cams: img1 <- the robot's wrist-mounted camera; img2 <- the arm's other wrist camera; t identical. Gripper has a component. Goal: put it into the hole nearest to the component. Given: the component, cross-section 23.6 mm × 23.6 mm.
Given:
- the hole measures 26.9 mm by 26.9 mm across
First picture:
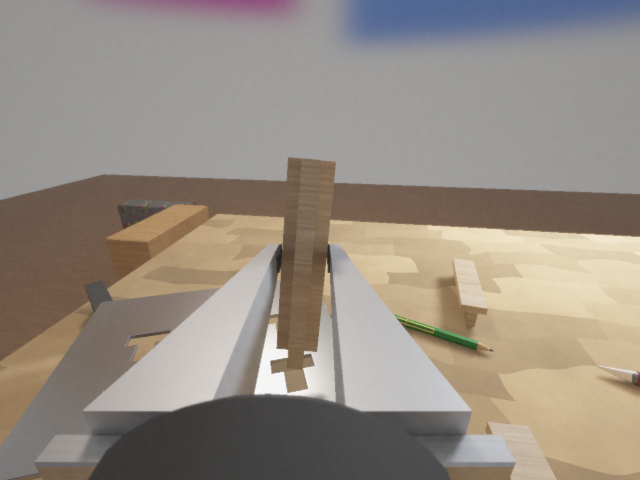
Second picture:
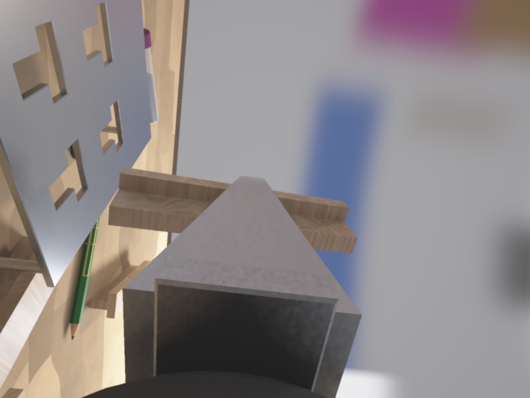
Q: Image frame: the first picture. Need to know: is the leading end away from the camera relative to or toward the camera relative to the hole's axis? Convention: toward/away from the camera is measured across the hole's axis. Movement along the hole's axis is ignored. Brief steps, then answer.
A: The first picture: leading end at [296, 355], hole at [294, 372]
The second picture: leading end at [115, 202], hole at [69, 181]
Let g be the gap along the axis, d the offset away from the first picture's camera, and s the offset to the right in the first picture
s ≈ 1.7 mm
In the first picture it looks 9.0 mm out along the axis: 0.69 g + 0.73 d = 9.0
In the second picture it looks 17.8 mm out along the axis: 0.89 g + 0.39 d + 0.23 s = 17.8
Solving: g = 24.2 mm, d = -10.5 mm
=> toward
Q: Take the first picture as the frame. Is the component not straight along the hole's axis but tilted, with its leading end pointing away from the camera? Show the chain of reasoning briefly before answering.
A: Leading end at [296, 355]
50 mm back along its center line: [302, 271]
If it were straight, that would be at [293, 277]
The difference has a component of 7.3 px away from the camera
At about 0.98 px/mm, that's 7.3 / 0.98 = 7.4 mm
Its back end leans asin(7.4 / 50) = 9° that way, so its leading end points toward the camera
=> no
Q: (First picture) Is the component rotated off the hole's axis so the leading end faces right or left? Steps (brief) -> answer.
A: Leading end at [296, 355]
50 mm back along its center line: [302, 271]
If it were straight, that would be at [293, 277]
The difference has a component of 10.5 px right
At about 1.98 px/mm, that's 10.5 / 1.98 = 5.3 mm
Its back end leans asin(5.3 / 50) = 6° that way, so its leading end points left
=> left
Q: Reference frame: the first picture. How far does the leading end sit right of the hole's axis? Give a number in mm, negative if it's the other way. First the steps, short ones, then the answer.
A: Leading end at [296, 355], hole at [294, 372]
Gap along the axis ≈ 23.8 mm
Pushed straight in, it lands at [297, 386]
Its miss has a component of 2.8 px right
Scale that way ≈ 1.66 px/mm
Offset = 2.8 / 1.66 = 1.7 mm
=> +1.7
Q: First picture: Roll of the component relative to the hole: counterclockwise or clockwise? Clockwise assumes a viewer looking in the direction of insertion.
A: clockwise
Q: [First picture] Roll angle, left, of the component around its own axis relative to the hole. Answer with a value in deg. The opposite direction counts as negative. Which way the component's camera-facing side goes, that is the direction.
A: +14
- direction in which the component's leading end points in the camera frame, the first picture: [-0.09, 0.97, 0.25]
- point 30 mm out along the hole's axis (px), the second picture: [138, 189]
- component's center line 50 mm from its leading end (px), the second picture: [232, 218]
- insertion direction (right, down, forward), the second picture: [-0.99, -0.13, -0.05]
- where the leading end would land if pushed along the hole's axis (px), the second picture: [57, 195]
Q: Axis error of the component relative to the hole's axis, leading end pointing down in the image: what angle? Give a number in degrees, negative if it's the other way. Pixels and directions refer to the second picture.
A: -1
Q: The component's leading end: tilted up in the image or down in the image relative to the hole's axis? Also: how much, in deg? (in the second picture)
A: up, 1 degree
